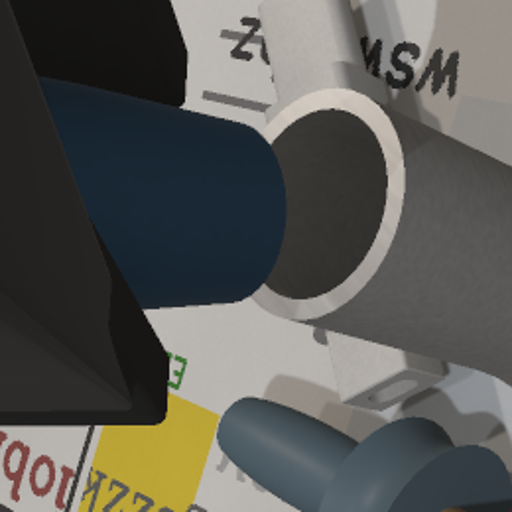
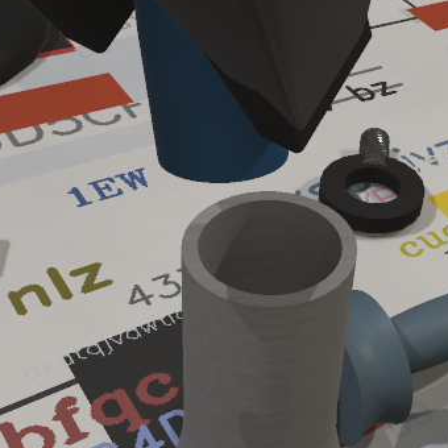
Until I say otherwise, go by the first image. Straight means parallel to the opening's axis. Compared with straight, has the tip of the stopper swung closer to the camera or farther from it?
closer
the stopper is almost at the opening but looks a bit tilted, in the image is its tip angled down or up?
its tip is angled up.
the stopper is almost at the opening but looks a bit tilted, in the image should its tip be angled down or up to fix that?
its tip should be angled down.
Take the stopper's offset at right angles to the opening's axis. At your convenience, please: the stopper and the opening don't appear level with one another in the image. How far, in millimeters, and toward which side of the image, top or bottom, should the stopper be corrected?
Toward the top, 2.9 mm
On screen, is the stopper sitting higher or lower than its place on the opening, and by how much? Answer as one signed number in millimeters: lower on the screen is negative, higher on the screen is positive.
-2.9 mm
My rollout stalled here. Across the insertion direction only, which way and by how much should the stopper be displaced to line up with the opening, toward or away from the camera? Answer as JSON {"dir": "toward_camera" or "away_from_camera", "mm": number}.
{"dir": "away_from_camera", "mm": 4.7}
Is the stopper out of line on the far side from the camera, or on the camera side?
On the camera side, 4.7 mm.
